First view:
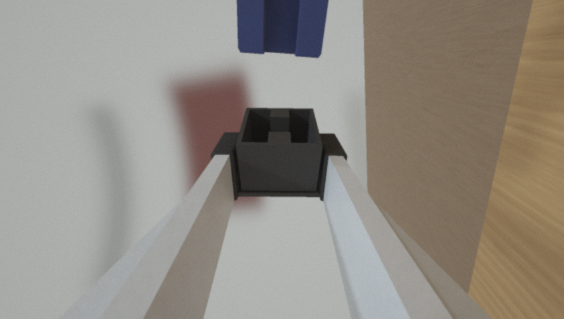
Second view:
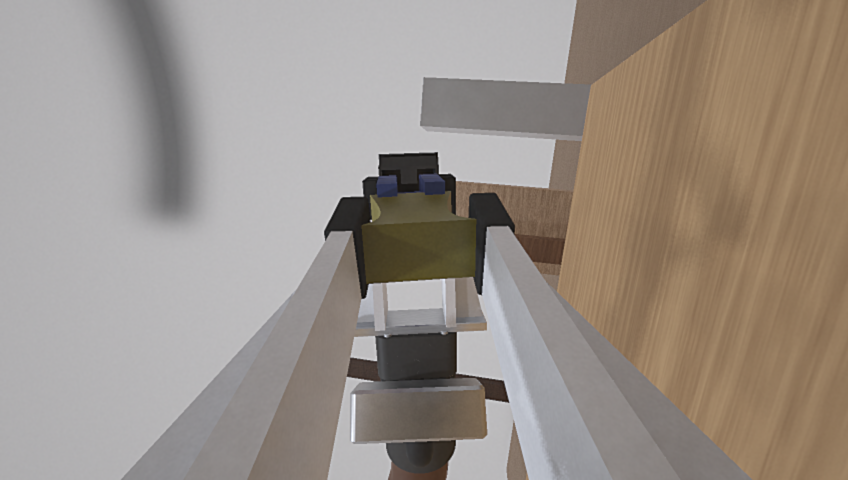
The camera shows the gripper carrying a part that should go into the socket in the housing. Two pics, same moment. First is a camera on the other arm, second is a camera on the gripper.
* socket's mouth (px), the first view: (279, 124)
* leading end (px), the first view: (279, 52)
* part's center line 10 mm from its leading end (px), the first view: (281, 18)
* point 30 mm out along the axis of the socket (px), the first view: (280, 40)
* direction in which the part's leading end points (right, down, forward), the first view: [-0.06, 0.87, 0.50]
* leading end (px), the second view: (409, 202)
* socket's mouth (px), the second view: (409, 195)
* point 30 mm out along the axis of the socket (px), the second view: (410, 216)
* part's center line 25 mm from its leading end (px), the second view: (412, 216)
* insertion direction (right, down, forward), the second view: [-0.04, -0.43, 0.90]
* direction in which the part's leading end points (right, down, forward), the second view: [-0.09, -0.31, 0.95]
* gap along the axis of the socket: 25.6 mm
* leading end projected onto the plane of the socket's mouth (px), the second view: (409, 186)
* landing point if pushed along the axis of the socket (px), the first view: (279, 118)
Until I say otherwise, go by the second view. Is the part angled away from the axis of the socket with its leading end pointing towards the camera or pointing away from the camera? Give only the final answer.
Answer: away
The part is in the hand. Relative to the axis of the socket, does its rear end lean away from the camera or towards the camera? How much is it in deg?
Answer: 8 deg towards
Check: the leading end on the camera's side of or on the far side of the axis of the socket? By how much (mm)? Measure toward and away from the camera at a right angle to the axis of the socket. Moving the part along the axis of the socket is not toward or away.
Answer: 4.8 mm to the camera's side
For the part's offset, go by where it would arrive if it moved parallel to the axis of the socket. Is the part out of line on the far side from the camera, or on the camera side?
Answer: On the camera side, 4.8 mm.
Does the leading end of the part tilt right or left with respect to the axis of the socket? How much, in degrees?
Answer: 3 deg left
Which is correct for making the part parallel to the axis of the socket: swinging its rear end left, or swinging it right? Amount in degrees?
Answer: 3 deg left
